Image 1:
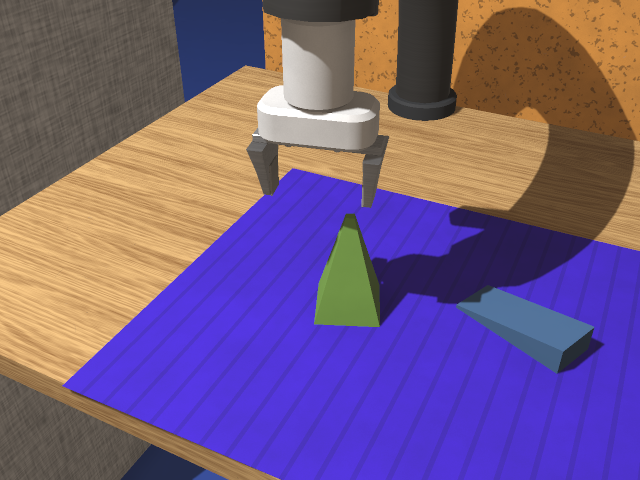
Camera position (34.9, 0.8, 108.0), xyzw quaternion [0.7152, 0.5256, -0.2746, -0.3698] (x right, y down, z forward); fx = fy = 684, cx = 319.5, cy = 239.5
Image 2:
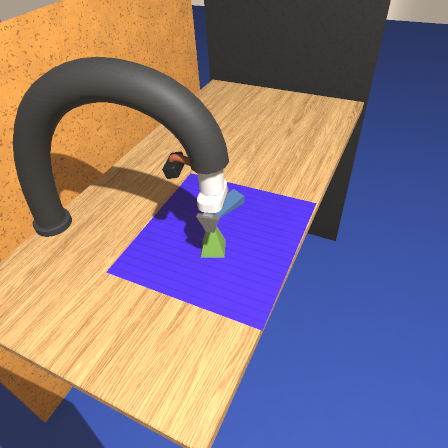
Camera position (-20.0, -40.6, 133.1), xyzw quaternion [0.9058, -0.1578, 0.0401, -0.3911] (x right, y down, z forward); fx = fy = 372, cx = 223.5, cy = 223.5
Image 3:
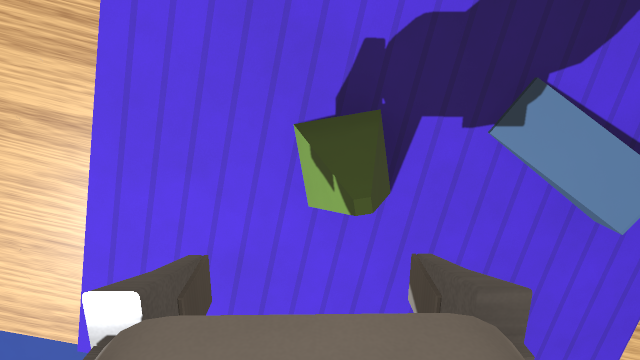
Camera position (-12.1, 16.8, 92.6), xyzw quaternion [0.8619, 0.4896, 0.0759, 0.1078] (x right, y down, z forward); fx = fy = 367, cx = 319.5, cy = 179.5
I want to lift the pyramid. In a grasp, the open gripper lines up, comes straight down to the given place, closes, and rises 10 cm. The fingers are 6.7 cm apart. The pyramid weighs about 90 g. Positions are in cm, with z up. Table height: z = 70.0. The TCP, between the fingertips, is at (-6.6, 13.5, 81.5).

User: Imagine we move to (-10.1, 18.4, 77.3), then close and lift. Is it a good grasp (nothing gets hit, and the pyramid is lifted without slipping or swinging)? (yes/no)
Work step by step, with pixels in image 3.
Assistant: Open fingertips: (286, 103) and (449, 104)
Their height above the table: 7.3 cm
Way in: clear.
Between the pads: nothing. They close 2.1 cm to the side of it.
Answer: no

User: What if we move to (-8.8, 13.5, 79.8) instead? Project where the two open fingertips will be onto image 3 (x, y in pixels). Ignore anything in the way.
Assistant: (188, 209) and (371, 208)

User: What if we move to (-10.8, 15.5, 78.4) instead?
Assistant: (211, 127) and (385, 128)

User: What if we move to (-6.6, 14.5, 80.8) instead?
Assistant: (240, 253) and (429, 252)

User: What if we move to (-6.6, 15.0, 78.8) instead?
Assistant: (259, 226) and (424, 225)

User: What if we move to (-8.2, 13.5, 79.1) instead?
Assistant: (202, 214) and (374, 213)

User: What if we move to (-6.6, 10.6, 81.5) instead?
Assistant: (140, 317) and (335, 315)

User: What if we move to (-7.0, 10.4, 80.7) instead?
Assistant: (140, 297) and (324, 295)
